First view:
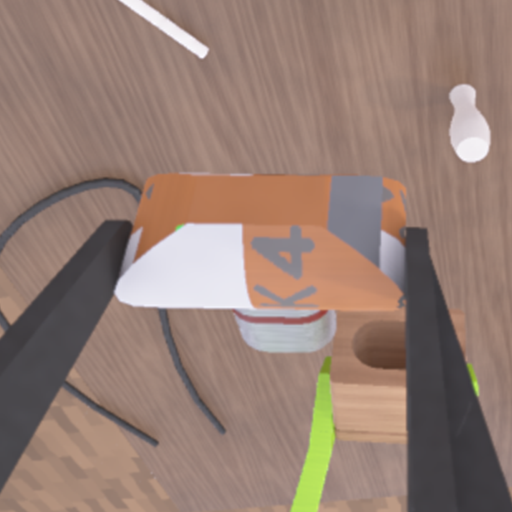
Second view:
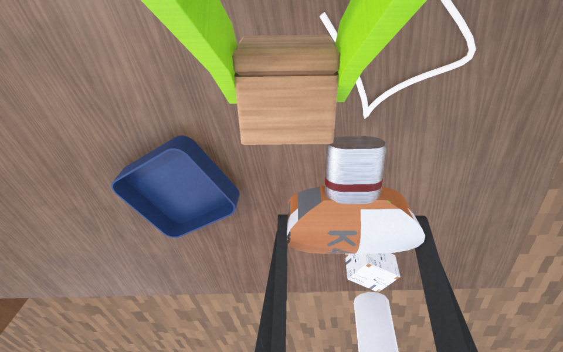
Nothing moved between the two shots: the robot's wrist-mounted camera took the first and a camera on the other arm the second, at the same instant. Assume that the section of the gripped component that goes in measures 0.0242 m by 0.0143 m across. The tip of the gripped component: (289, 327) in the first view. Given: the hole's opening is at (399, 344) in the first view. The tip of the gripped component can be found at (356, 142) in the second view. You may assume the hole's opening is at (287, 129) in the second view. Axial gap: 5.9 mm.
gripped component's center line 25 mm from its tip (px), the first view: (276, 275)
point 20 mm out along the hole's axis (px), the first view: (401, 298)
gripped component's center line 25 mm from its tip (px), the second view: (352, 195)
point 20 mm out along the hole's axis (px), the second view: (287, 171)
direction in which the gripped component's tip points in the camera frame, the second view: [-0.03, -0.89, -0.46]
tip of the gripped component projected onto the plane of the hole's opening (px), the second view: (358, 129)
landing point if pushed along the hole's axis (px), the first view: (291, 340)
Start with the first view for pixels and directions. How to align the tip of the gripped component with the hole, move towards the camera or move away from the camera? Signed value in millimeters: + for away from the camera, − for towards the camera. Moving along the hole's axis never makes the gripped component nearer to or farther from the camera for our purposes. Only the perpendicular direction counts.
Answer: -3
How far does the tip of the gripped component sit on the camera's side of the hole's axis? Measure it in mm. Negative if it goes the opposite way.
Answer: -3
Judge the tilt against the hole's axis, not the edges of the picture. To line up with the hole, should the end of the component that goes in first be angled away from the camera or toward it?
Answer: toward
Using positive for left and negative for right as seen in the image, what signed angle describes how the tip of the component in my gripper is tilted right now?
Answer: -1.8°
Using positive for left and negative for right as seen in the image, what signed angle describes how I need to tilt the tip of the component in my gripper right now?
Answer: 1.8°
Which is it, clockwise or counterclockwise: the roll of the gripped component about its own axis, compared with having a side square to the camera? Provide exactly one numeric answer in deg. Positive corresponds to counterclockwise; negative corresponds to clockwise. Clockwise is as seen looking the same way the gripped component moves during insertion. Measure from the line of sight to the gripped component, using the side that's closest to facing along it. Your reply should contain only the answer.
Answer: -18.1
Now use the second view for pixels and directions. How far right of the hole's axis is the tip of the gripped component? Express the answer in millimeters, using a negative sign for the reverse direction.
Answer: 28
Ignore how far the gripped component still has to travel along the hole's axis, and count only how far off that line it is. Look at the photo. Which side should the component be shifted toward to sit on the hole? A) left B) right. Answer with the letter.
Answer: A
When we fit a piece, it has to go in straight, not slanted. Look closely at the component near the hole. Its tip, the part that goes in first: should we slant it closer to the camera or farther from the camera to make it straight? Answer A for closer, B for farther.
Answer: A
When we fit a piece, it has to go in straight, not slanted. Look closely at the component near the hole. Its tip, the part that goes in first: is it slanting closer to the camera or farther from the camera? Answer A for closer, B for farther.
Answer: B
